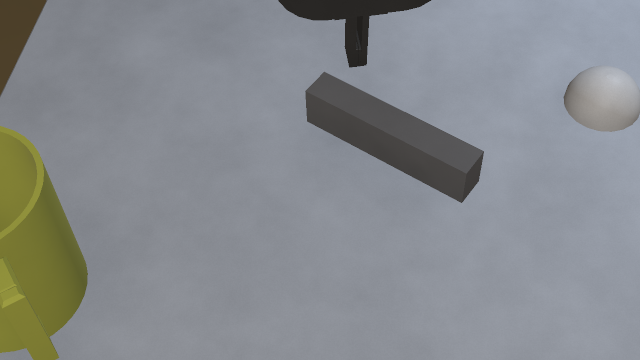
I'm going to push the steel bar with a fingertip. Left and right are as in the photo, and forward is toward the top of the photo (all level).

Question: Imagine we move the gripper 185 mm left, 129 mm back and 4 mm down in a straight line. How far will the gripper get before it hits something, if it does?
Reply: About 21 mm
